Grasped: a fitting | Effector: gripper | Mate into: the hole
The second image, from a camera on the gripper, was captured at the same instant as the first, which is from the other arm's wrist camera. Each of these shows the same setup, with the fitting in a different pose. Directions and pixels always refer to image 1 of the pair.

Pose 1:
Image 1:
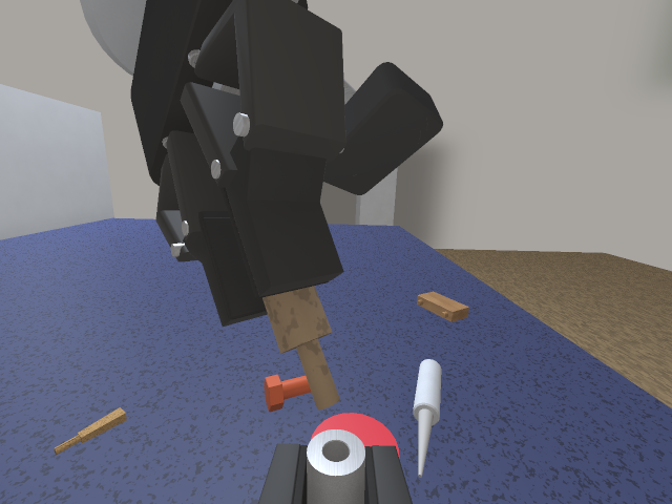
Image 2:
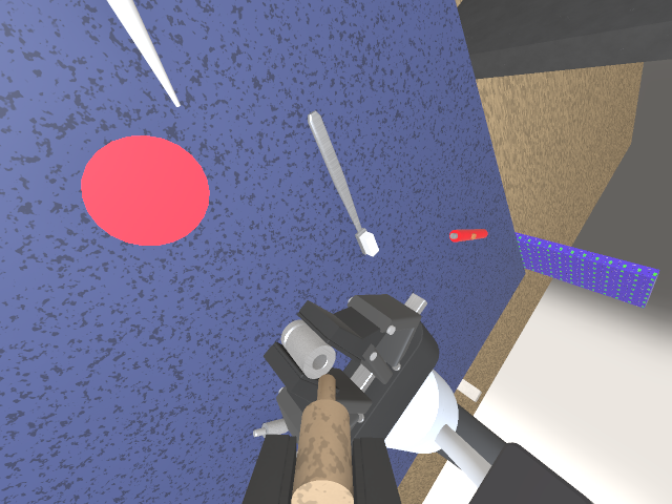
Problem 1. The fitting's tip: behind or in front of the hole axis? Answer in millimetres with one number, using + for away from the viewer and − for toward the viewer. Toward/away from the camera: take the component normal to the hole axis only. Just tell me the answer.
+2.6
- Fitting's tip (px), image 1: (328, 404)
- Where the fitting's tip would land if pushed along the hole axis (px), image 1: (328, 442)

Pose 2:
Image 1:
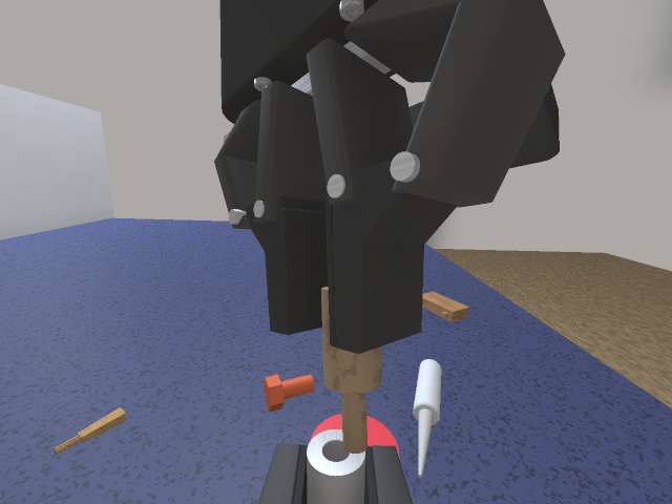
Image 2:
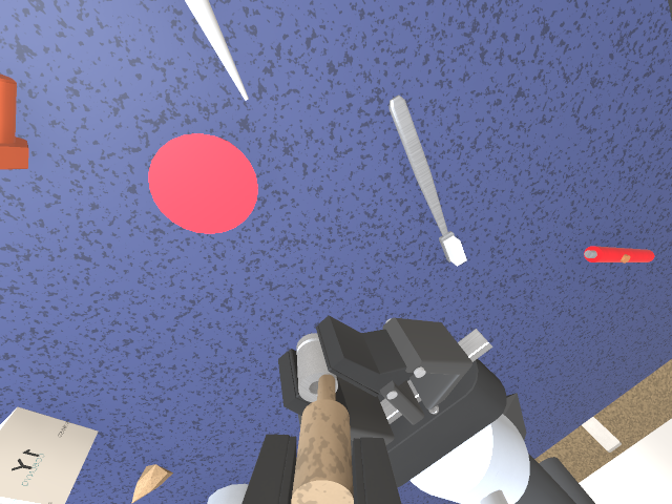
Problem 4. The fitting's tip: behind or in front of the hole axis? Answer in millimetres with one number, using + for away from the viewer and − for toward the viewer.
+0.8
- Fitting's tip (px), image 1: (355, 446)
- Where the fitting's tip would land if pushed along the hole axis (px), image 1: (355, 448)

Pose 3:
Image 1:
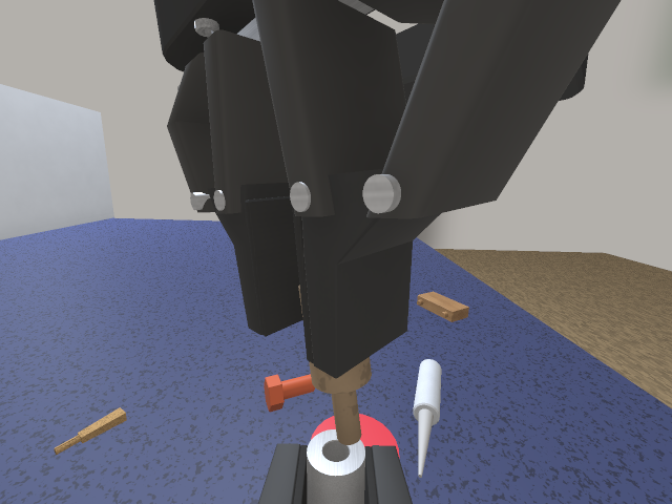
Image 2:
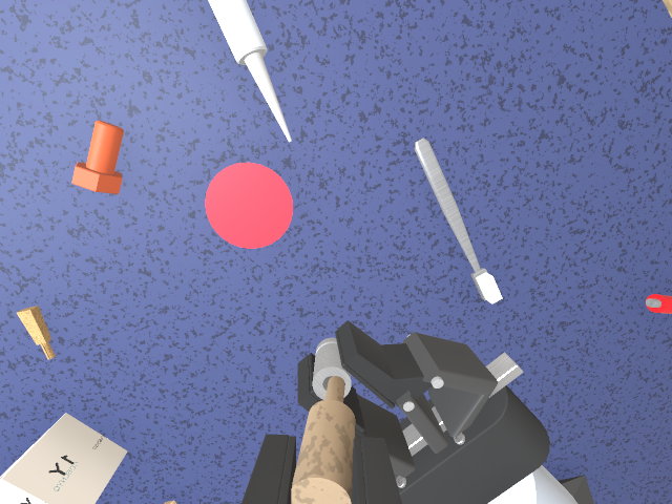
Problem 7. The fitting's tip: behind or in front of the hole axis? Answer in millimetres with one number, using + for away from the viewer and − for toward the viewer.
+1.0
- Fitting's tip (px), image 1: (349, 436)
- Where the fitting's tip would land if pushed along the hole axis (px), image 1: (349, 447)

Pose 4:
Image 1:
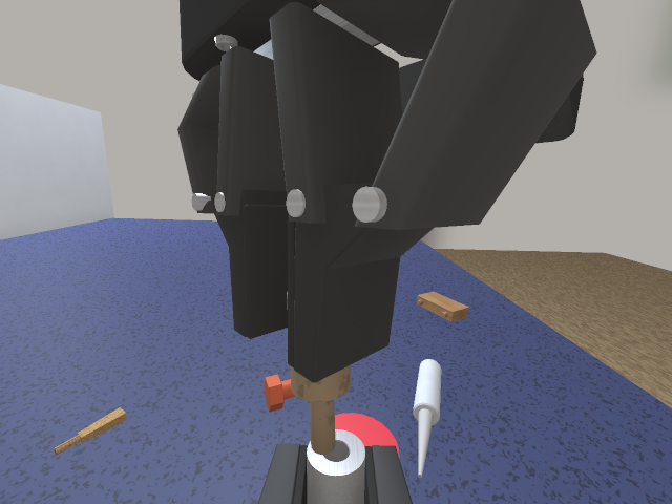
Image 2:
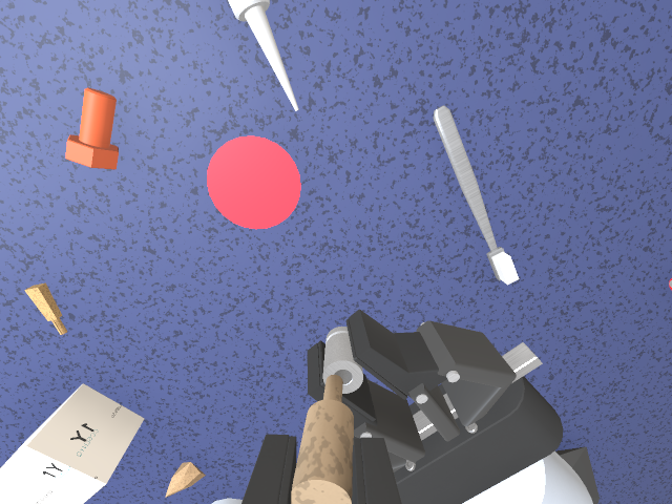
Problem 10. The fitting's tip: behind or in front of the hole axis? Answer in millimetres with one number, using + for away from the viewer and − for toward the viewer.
+1.1
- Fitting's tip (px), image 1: (323, 445)
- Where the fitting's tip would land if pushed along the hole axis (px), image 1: (323, 446)

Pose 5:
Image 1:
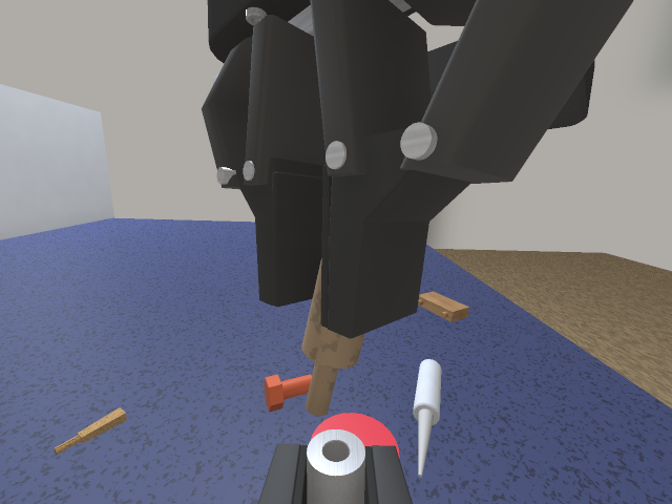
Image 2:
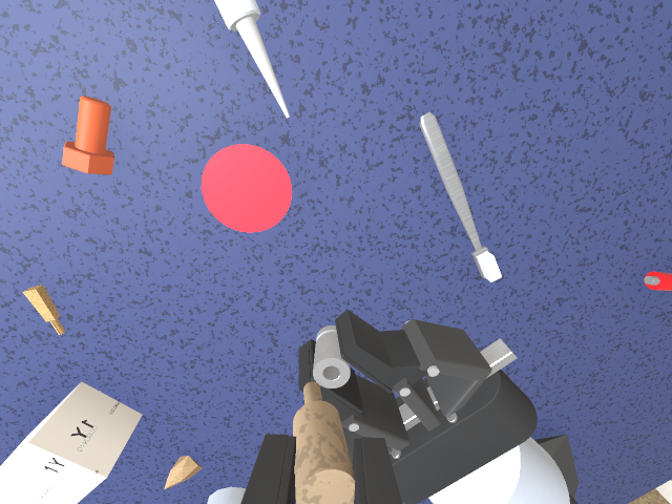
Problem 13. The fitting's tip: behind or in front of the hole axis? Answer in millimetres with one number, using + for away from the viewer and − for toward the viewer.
+5.1
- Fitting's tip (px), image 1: (316, 408)
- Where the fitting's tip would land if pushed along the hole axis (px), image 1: (316, 435)

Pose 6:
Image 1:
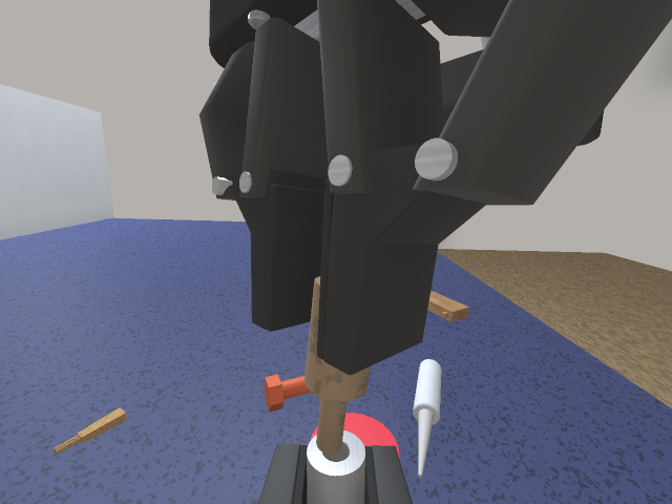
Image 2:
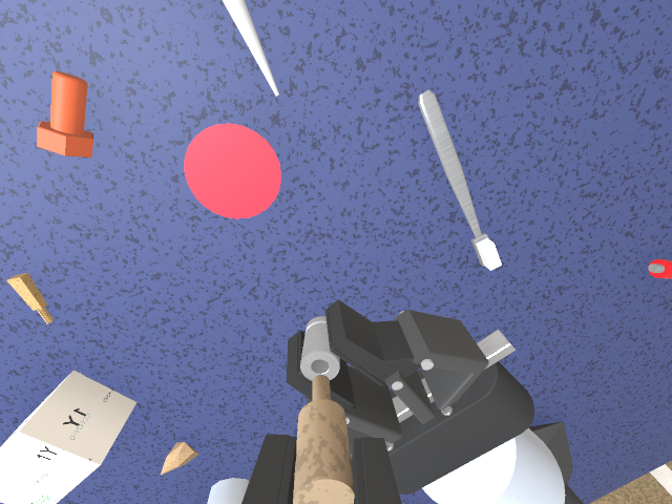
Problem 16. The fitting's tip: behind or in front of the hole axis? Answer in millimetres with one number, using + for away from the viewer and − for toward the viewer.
-2.6
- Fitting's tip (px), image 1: (328, 444)
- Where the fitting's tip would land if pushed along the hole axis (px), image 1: (328, 458)
